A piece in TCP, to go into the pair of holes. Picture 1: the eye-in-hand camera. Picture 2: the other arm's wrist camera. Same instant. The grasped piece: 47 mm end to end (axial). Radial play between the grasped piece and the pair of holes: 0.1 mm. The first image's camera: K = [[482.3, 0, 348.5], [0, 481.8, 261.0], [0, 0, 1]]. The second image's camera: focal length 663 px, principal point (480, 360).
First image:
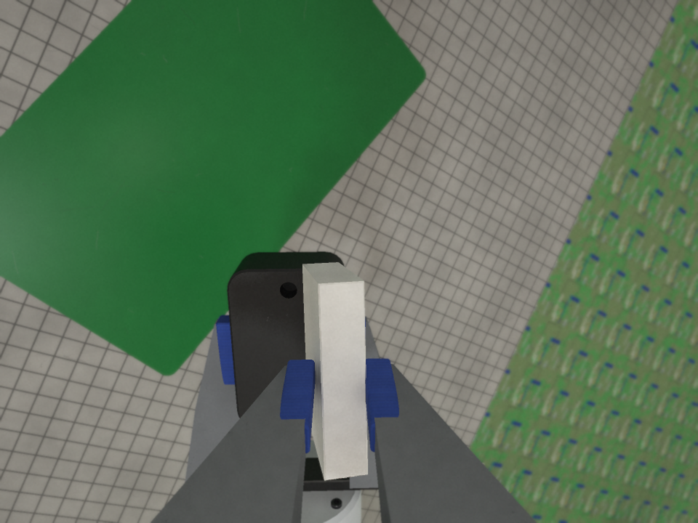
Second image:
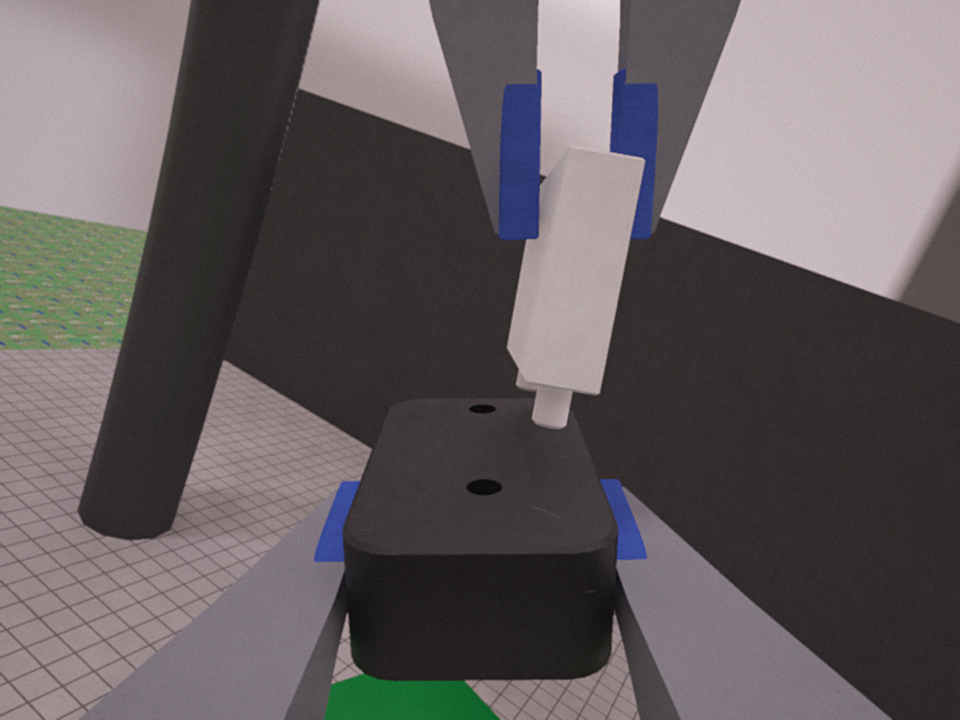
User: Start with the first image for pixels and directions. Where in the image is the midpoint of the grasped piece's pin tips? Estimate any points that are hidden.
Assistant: (319, 335)
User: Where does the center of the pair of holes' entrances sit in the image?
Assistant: (290, 339)
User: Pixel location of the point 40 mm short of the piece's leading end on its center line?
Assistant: (339, 374)
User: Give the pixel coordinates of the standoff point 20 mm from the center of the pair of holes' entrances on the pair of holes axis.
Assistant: (285, 365)
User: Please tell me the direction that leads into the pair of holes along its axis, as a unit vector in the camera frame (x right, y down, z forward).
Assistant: [-0.02, -0.29, 0.96]
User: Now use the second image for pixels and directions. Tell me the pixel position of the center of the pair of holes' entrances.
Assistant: (483, 442)
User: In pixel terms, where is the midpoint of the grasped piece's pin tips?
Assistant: (537, 404)
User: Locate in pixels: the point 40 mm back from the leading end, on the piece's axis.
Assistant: (572, 211)
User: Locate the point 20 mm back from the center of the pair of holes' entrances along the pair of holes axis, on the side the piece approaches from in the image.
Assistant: (482, 347)
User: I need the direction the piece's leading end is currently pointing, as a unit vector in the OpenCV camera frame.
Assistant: [-0.17, 0.98, 0.11]
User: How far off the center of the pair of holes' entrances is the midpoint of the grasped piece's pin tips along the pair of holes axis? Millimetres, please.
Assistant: 6 mm
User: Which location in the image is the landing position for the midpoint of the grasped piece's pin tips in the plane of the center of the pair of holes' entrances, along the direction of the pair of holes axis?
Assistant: (536, 433)
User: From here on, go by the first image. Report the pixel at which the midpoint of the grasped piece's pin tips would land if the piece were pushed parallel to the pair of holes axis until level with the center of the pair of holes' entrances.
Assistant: (320, 327)
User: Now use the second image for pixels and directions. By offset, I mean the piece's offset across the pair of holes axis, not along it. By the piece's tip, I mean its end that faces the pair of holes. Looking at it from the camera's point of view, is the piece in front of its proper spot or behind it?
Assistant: behind
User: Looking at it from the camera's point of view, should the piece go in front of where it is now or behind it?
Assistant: front
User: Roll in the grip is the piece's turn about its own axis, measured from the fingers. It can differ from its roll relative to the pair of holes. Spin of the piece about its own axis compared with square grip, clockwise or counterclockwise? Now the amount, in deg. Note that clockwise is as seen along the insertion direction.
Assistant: counterclockwise, 1 deg
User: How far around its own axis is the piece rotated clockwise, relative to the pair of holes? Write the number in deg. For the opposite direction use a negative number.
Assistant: 0
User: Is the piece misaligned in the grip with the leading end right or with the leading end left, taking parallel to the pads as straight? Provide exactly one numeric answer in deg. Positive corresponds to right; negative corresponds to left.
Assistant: -10
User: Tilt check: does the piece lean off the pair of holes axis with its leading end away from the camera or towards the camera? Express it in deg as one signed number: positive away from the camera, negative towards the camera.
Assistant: -10
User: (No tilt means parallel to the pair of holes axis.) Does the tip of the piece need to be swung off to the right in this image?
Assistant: Yes.
